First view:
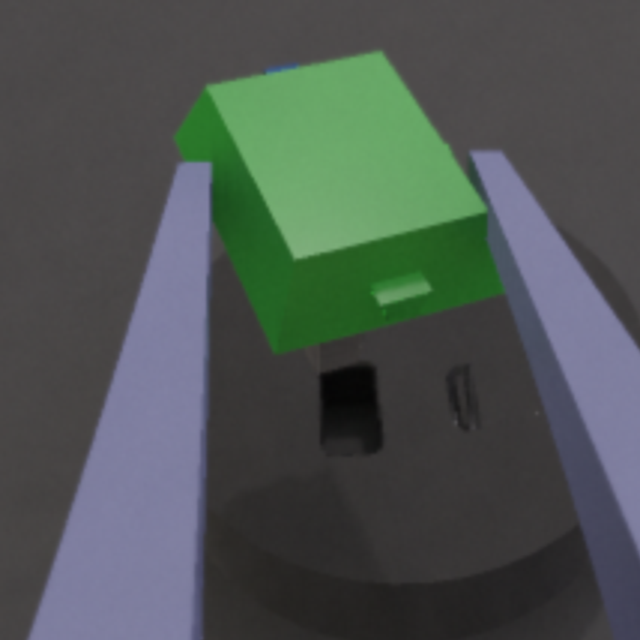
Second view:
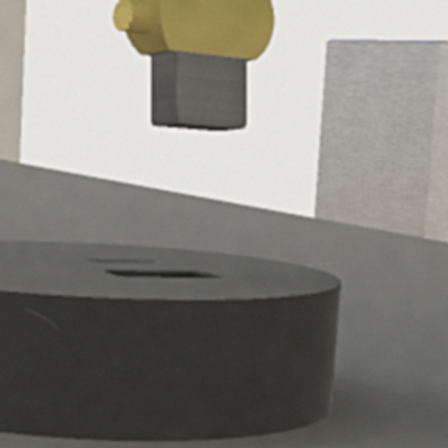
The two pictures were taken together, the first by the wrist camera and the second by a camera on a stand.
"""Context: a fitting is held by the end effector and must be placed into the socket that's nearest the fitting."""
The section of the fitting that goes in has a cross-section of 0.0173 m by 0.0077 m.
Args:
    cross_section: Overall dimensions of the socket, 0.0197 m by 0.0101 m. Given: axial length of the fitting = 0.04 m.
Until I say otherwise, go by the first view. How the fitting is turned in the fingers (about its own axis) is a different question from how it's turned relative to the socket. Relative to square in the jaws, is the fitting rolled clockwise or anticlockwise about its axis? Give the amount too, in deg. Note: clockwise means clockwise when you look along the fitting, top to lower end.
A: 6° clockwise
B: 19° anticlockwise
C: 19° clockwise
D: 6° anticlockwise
B

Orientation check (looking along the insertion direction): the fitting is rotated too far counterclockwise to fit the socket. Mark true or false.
True

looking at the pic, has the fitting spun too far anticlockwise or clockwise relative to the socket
anticlockwise

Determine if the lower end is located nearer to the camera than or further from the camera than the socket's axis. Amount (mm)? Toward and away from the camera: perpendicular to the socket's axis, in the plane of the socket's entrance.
3.6 mm nearer

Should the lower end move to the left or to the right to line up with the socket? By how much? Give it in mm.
4.5 mm right

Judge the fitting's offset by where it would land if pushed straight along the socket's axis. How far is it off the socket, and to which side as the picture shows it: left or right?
4.5 mm to the left
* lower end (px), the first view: (317, 330)
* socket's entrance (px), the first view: (349, 407)
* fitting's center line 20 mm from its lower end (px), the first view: (329, 245)
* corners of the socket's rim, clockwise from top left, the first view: (318, 366), (373, 361), (382, 450), (324, 455)
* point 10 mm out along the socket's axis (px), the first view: (347, 374)
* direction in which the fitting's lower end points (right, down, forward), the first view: [0.00, 0.76, 0.65]
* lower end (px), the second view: (199, 127)
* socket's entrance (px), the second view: (162, 274)
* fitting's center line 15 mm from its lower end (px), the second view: (199, 43)
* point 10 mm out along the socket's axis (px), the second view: (165, 219)
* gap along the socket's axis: 27.0 mm
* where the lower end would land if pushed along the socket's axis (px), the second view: (190, 277)
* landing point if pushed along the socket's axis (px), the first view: (325, 426)

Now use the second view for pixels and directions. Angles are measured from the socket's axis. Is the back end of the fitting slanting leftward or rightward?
It slants leftward.
